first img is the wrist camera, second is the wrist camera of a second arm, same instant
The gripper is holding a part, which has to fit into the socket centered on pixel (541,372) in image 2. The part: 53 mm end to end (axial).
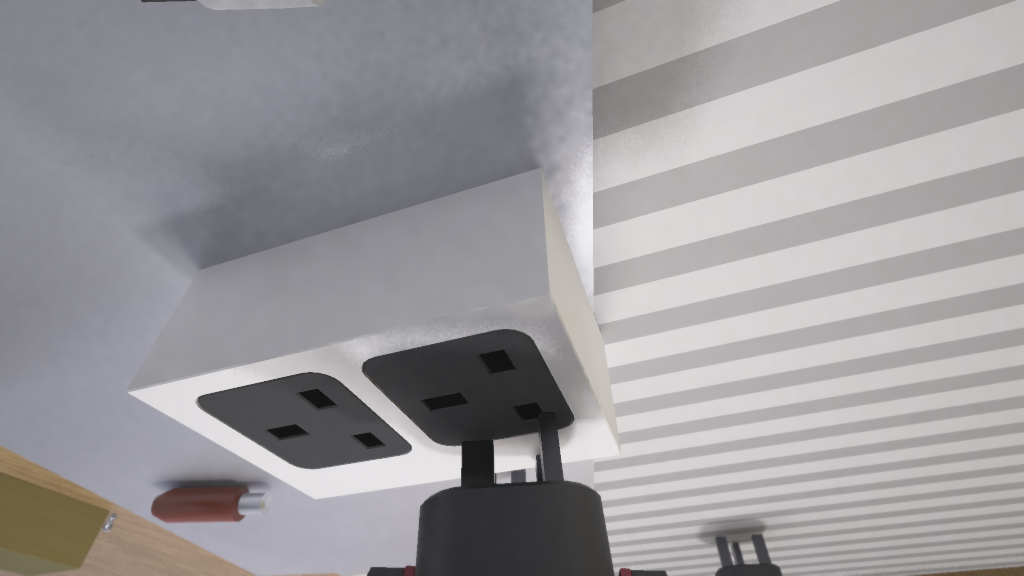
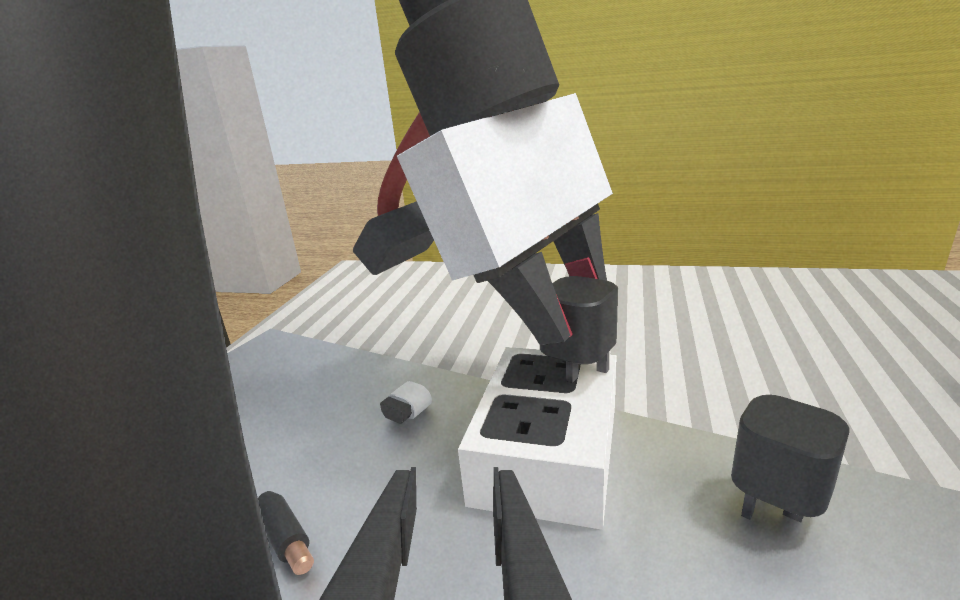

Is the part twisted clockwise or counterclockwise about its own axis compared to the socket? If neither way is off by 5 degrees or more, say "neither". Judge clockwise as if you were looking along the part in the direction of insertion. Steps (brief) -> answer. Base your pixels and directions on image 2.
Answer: Across its tip, its midline runs from x=556, y=368 to x=601, y=379
Matched to the socket, that would run from x=553, y=371 to x=603, y=375
So it's rolled about 19° clockwise
So: Clockwise
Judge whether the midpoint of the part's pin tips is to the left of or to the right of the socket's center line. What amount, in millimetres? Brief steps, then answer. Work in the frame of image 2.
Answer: Tip at x=578, y=373, socket at x=541, y=372
Gap along the axis ≈ 1.0 mm
Pushed straight in, it lands at x=578, y=375
Its miss has a component of 36.4 px right
Scale that way ≈ 1.72 px/mm
Offset = 36.4 / 1.72 = 21.2 mm
So: 21.2 mm right
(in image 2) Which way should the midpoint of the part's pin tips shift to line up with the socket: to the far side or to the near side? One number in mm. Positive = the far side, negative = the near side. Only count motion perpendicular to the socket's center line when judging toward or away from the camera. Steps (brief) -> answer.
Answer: Image 2: tip at x=578, y=373, socket at x=541, y=372
Image 1: tip at x=507, y=441, socket at x=475, y=397
Let g be the gap along the axis, d the offset away from image 2's camera, and s the offset to the right in image 2
s ≈ 21.1 mm
In image 2 it looks -1.5 mm out along the axis: 0.84 g + 0.55 d - 0.02 s = -1.5
In image 1 it looks 10.7 mm out along the axis: 0.86 g - 0.28 d + 0.42 s = 10.7
Solving: g = 1.0 mm, d = -3.5 mm
So: +3.5
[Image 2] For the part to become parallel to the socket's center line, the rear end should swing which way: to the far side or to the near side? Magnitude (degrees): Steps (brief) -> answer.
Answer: If it were straight, the part would be seen about 57° from end-on
It's seen about 60° from end-on
Its rear end leans 60 - 57 = 3° to the far side, so its tip points to the near side
So: 3 degrees to the near side
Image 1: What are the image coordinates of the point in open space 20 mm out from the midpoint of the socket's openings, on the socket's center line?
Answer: x=470, y=485
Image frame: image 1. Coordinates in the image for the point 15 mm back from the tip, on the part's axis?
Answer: x=510, y=501
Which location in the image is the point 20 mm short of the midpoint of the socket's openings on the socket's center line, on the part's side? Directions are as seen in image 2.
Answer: x=540, y=342
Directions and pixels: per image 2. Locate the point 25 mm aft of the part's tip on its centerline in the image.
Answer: x=578, y=335
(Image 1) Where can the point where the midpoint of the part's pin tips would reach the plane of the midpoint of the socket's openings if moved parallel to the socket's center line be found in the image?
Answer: x=507, y=437
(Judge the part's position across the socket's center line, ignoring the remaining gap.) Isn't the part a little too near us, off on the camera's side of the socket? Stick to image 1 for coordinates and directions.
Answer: No
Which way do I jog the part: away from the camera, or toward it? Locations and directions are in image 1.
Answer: toward
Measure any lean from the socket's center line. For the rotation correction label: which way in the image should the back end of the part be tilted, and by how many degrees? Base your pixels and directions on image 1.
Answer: Left, 3°
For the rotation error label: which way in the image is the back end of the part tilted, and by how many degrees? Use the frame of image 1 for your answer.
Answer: Right, 3°
